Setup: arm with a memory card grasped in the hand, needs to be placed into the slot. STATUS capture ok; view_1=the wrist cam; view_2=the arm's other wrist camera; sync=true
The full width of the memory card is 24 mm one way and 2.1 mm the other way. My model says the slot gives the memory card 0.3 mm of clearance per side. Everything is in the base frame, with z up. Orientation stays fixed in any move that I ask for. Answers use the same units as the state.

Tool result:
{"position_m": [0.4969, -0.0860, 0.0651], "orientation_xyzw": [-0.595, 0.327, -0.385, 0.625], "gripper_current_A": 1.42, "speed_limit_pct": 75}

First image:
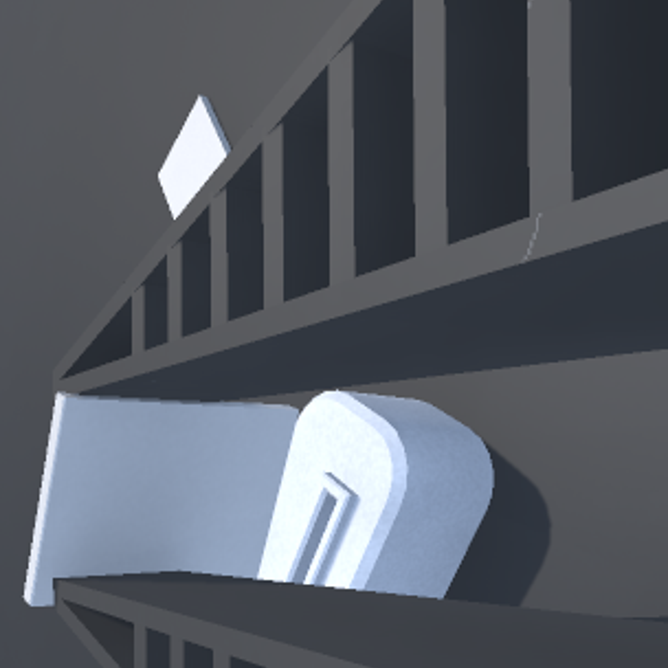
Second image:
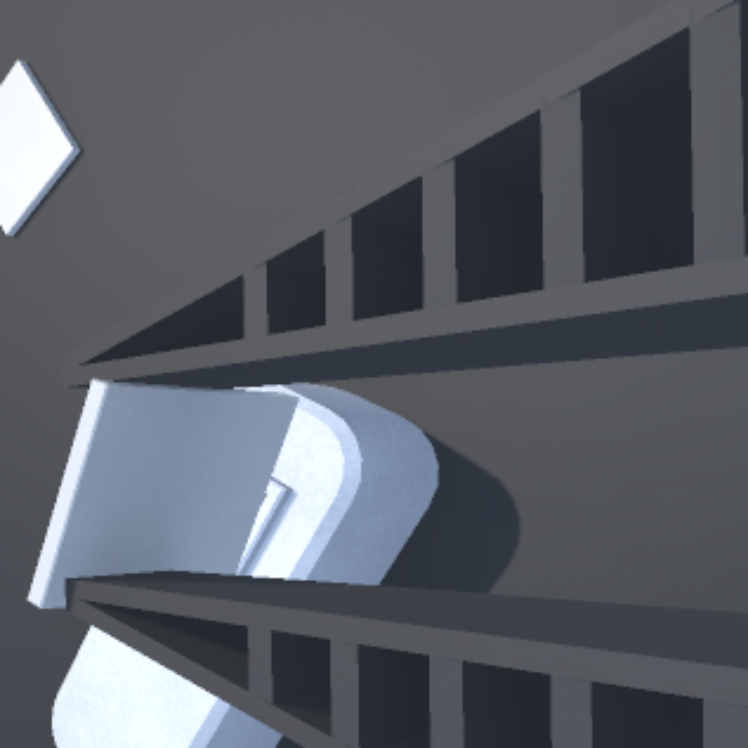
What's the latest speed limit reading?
75%

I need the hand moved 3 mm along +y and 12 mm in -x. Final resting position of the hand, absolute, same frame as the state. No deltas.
[0.4849, -0.0830, 0.0651]

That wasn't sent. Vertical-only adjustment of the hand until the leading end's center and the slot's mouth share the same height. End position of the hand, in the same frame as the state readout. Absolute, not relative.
[0.4969, -0.0860, 0.0418]
